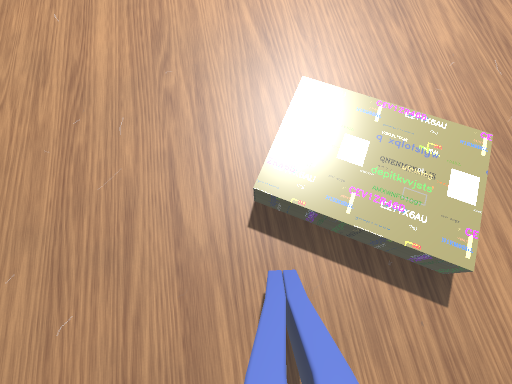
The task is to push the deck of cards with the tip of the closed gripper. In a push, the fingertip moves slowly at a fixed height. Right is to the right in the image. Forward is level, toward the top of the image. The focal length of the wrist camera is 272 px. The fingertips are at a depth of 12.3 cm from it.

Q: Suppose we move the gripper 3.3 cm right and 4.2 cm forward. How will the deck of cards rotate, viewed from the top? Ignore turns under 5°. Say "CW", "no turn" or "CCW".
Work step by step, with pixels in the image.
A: The push goes from (282, 285) to (345, 196).
In the image, it goes mostly up.
The center of mass is at (368, 168).
The push's line passes through the center of mass.
Pushing up, through the center of mass, slides it with almost no turn.
Answer: no turn
